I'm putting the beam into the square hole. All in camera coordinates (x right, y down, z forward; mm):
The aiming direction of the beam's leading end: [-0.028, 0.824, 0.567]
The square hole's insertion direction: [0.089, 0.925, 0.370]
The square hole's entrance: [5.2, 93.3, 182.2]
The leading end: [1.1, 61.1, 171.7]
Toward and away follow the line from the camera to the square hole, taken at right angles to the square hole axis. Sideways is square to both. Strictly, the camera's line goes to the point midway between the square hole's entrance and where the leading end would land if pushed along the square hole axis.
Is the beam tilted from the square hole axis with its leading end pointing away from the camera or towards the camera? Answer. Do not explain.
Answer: away
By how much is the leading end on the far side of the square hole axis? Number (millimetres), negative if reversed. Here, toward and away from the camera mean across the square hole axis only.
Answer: 2
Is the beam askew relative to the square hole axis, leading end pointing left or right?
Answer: left
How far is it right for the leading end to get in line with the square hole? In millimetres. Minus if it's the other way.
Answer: 1
